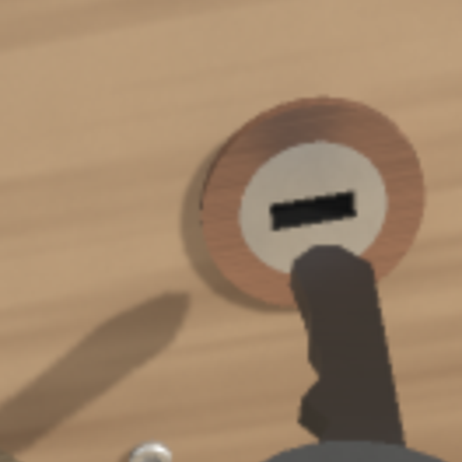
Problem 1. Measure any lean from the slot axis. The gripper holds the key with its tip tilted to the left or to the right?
The tip is tilted to the right.

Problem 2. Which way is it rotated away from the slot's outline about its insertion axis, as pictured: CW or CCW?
CW

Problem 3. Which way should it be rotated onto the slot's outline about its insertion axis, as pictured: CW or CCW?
CCW

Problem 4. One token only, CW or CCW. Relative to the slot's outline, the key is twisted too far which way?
CW
